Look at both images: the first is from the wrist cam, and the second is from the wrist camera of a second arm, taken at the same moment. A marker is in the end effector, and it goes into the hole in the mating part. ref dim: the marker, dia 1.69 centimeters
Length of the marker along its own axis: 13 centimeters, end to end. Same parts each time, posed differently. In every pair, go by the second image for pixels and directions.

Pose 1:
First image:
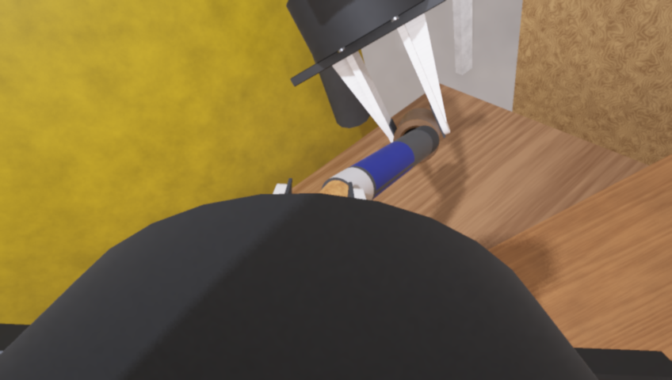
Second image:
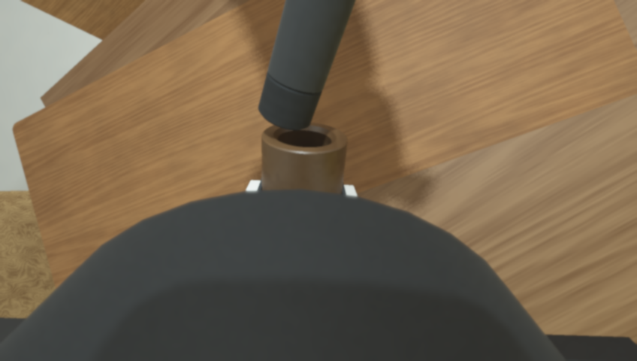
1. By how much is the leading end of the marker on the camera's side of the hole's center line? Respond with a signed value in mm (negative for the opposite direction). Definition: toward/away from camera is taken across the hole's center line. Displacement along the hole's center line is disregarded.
0.3
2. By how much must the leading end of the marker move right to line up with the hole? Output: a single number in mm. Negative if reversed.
6.8
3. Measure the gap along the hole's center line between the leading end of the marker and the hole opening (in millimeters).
5.7

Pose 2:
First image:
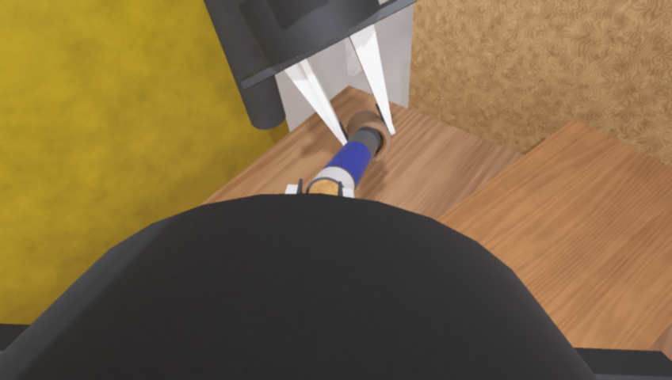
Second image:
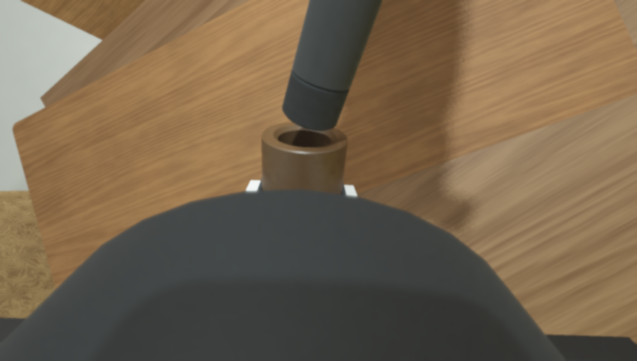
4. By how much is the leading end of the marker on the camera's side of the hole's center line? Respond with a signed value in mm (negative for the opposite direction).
5.5
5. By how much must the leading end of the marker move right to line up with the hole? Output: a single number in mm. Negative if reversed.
-0.9
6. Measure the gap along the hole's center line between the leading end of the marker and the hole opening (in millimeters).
7.7

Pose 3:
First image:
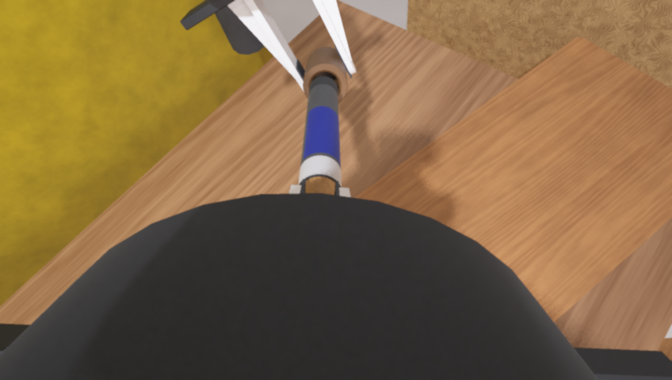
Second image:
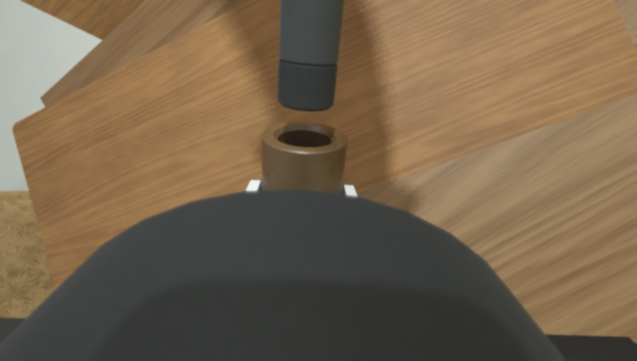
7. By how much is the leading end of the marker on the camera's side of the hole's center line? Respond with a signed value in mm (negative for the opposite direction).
2.2
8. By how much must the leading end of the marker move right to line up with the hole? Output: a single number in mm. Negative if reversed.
0.3
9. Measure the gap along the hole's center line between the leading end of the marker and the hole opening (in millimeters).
10.5

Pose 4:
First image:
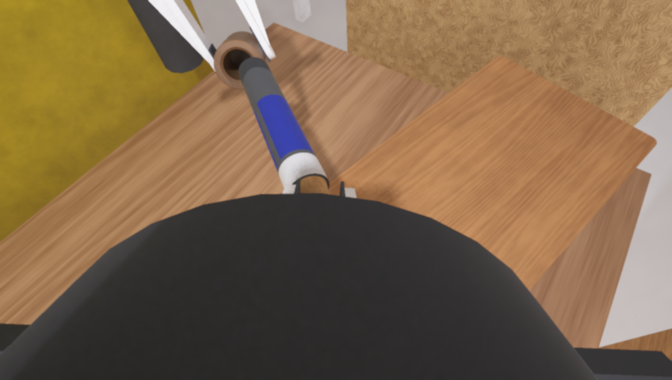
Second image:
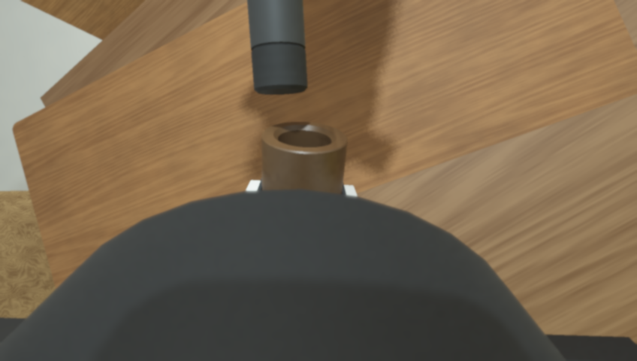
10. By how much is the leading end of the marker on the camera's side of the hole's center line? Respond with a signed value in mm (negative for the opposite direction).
-4.9
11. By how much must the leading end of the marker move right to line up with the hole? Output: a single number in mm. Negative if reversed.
8.0
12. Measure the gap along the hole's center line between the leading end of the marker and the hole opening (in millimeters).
12.3

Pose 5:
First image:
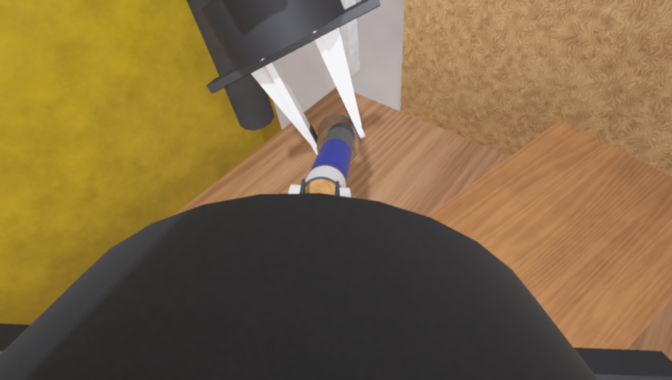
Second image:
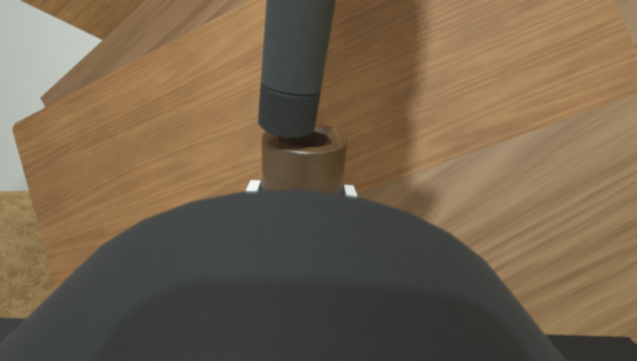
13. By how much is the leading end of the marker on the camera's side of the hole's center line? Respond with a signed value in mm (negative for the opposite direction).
6.8
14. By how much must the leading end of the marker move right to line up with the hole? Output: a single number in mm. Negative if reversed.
5.9
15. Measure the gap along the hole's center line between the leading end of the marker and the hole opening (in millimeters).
4.8

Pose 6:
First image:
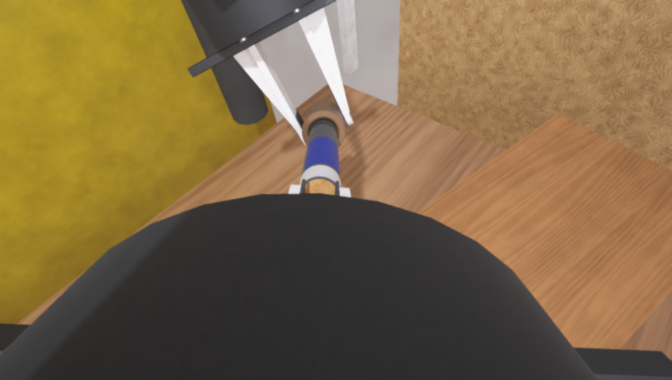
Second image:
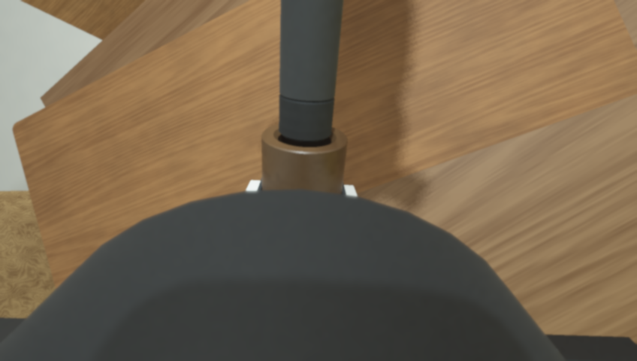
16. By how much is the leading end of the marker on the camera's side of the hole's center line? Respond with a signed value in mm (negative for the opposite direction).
0.0
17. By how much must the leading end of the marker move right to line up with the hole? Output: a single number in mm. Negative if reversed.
0.0
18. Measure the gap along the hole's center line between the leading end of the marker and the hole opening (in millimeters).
0.5
